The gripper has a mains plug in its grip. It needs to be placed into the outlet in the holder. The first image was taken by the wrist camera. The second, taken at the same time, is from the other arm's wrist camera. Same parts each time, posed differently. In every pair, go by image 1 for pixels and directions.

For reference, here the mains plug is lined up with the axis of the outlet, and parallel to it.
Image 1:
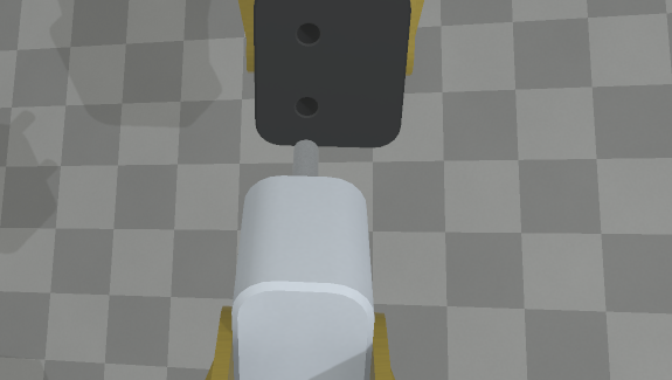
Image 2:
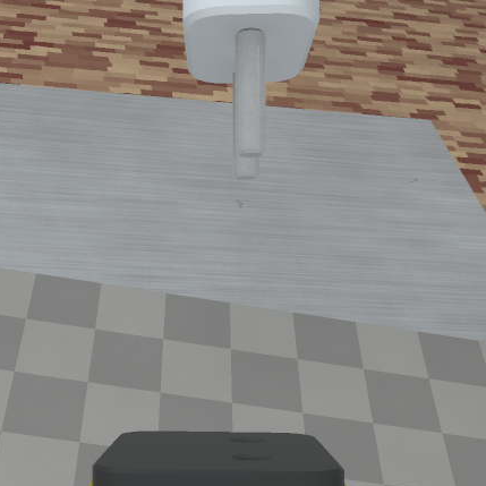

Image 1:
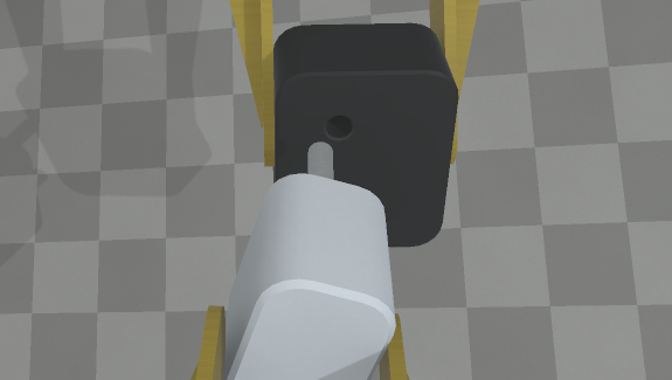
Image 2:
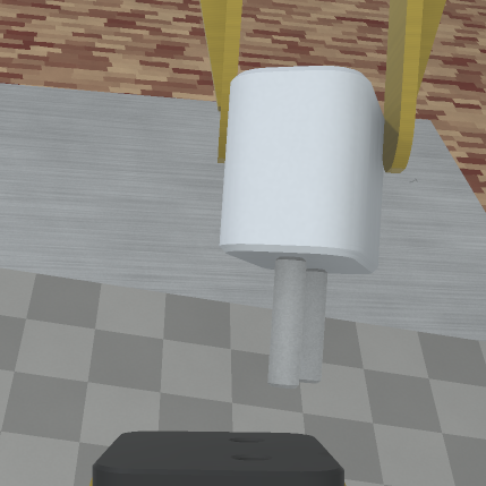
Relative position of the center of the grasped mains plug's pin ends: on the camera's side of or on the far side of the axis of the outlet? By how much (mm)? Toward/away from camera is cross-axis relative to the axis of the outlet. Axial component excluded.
3.2 mm to the camera's side
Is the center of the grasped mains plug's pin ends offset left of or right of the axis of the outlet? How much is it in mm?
6.6 mm left
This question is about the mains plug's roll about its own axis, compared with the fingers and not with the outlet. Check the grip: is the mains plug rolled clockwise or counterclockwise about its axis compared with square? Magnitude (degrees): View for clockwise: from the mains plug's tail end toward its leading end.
16 degrees clockwise
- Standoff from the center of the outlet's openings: 9.8 mm

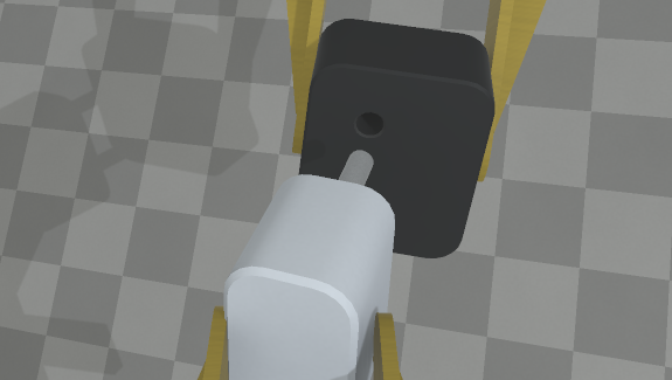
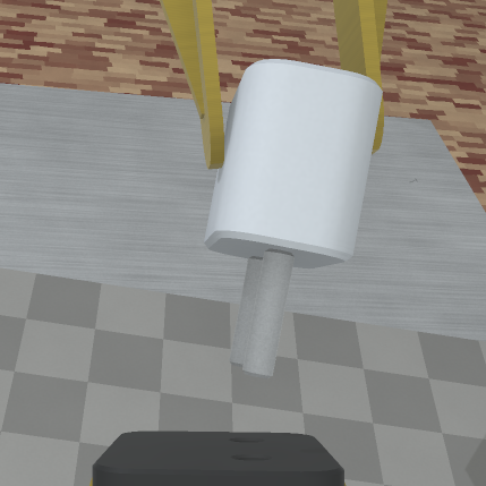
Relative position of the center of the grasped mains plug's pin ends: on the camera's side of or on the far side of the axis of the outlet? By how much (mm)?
0.0 mm
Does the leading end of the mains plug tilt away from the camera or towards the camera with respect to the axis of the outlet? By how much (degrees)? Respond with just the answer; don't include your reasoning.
1 degree away
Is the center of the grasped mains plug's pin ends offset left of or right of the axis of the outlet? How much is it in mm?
0.0 mm
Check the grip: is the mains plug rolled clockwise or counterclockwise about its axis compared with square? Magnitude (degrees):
0 degrees
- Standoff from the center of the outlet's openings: 11.6 mm

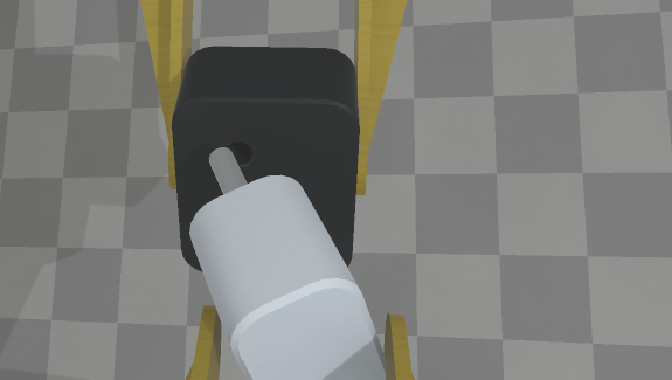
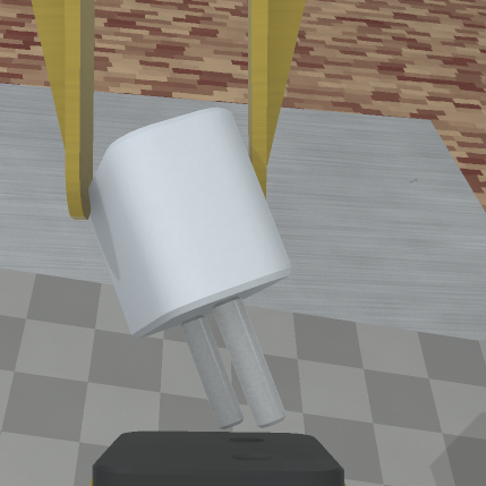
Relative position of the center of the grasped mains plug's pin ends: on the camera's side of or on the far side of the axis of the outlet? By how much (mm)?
3.7 mm to the camera's side
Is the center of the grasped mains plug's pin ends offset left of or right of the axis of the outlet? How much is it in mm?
0.6 mm left
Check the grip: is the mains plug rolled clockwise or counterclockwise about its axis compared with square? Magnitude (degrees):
17 degrees counterclockwise
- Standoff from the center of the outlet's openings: 3.9 mm

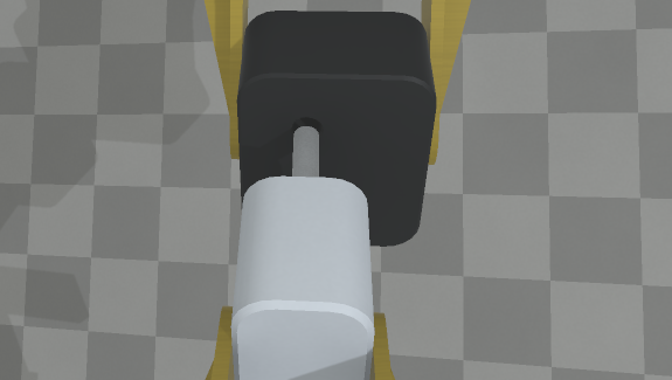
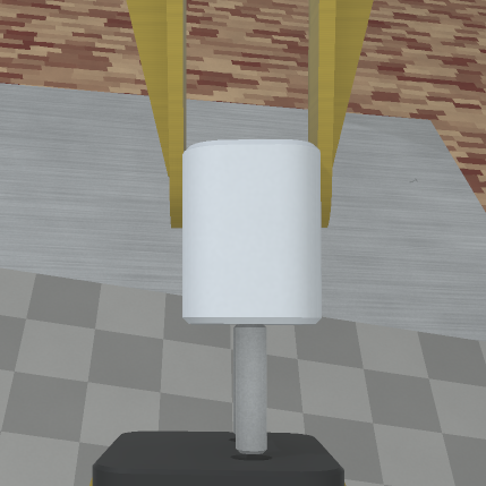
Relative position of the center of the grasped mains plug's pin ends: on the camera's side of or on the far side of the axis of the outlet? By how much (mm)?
0.3 mm to the far side
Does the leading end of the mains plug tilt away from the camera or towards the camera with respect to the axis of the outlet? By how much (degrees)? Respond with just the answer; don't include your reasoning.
0 degrees
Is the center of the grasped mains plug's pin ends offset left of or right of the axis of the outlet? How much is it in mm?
0.0 mm
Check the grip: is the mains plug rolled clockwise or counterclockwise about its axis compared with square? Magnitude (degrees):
0 degrees
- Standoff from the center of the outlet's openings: 0.6 mm
